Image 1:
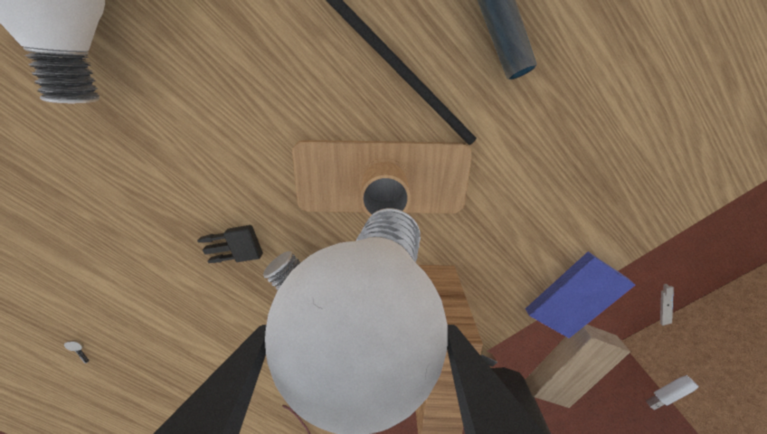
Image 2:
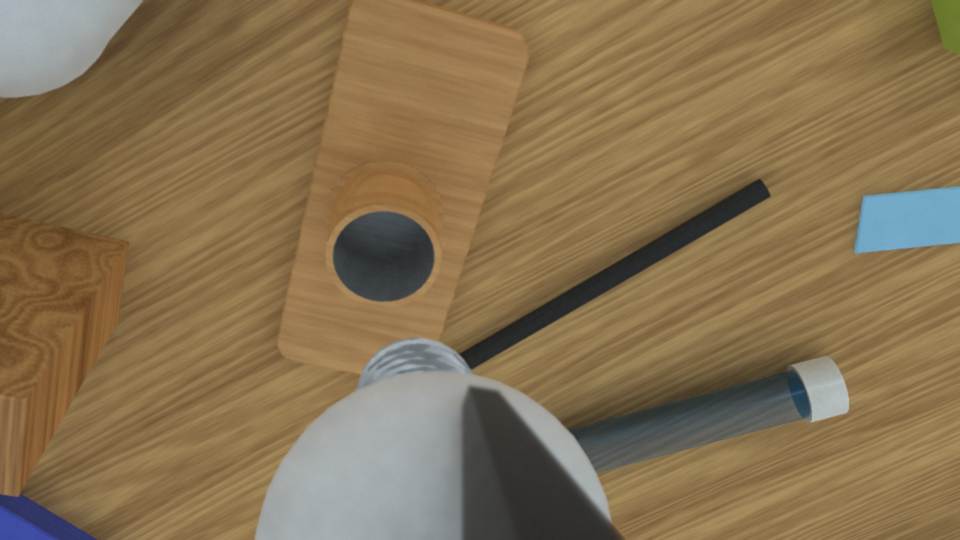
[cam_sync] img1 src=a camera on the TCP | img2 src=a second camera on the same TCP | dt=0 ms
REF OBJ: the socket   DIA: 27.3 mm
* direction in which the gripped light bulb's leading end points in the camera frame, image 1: [0.22, -0.45, 0.87]
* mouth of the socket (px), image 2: (384, 257)
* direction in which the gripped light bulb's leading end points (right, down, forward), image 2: [-0.13, -0.26, 0.96]
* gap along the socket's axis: 56.3 mm
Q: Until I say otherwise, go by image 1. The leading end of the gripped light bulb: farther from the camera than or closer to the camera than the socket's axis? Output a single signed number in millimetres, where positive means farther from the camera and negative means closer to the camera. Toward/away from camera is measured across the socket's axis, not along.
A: -7.9
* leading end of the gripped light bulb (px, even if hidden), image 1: (392, 232)
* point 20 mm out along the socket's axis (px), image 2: (383, 294)
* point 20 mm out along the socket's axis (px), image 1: (386, 213)
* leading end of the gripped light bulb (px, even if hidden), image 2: (416, 392)
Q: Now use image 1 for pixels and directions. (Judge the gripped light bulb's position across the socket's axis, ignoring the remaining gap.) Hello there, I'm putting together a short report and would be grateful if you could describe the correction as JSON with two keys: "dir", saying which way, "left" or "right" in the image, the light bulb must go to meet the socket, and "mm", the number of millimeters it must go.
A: {"dir": "left", "mm": 2.5}
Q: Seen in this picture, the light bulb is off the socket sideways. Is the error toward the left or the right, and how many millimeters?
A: Toward the right, 2.5 mm
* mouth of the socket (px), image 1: (385, 198)
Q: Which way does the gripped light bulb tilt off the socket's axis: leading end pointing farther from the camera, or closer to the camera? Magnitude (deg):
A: 0°
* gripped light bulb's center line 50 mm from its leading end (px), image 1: (364, 311)
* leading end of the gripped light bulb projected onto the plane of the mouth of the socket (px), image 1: (388, 186)
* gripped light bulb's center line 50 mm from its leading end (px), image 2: (432, 521)
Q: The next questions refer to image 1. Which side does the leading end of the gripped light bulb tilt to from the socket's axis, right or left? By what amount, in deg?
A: right, 13°
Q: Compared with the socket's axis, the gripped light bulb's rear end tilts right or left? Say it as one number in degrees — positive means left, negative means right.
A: 13
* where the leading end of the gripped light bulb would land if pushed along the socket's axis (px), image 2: (411, 269)
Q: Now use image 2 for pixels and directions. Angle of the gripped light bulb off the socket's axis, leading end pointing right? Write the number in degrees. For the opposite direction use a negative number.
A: -2
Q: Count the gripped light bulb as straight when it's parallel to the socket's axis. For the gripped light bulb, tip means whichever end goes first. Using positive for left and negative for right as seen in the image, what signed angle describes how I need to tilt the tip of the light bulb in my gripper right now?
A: -2°
